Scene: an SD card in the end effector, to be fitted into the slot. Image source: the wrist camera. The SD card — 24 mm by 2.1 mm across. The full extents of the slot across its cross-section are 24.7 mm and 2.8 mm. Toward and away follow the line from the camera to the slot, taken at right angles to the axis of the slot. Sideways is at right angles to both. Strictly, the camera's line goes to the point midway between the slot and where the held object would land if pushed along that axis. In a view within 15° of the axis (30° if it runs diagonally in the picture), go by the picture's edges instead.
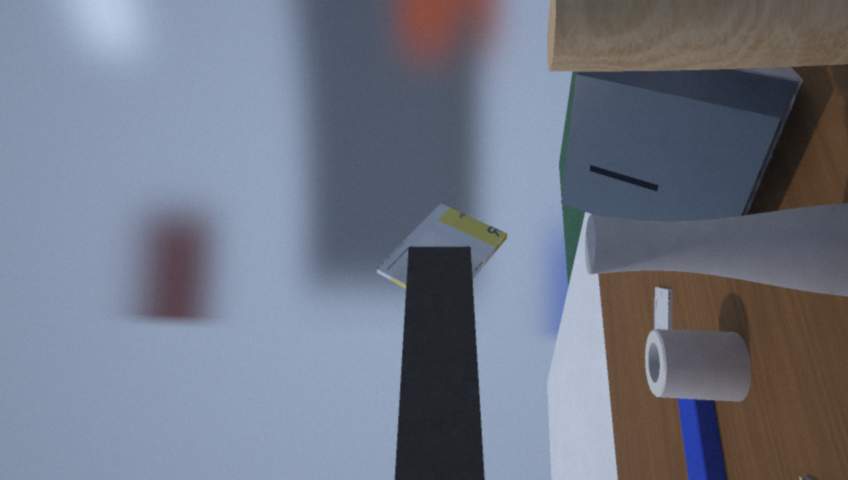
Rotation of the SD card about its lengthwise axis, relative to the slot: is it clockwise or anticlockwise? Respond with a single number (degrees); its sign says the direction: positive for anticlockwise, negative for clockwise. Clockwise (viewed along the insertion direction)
-3.9

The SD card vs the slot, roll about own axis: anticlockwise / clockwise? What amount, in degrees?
3.9° clockwise

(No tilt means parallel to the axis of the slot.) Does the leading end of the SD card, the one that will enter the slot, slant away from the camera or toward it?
toward

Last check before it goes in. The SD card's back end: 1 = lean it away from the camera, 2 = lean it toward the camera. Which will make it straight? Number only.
2
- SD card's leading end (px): (473, 220)
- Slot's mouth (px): (622, 177)
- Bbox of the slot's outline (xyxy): [589, 164, 658, 191]
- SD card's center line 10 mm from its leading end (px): (454, 240)
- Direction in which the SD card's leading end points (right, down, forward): [0.59, -0.61, 0.52]
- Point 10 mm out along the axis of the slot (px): (611, 192)
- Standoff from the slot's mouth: 57.3 mm
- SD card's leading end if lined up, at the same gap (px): (547, 274)
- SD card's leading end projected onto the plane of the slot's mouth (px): (558, 135)
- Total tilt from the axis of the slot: 3.9°
